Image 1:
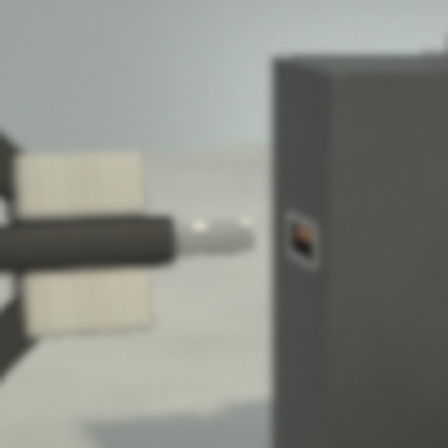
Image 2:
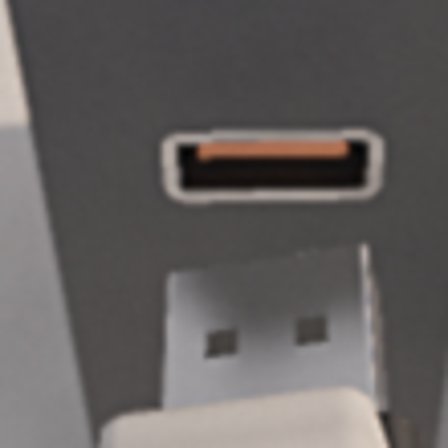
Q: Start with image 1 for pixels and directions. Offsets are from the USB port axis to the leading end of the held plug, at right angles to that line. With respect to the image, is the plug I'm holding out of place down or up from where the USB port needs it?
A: up
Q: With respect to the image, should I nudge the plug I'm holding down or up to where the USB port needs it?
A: down
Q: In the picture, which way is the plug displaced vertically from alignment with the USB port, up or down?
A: Up
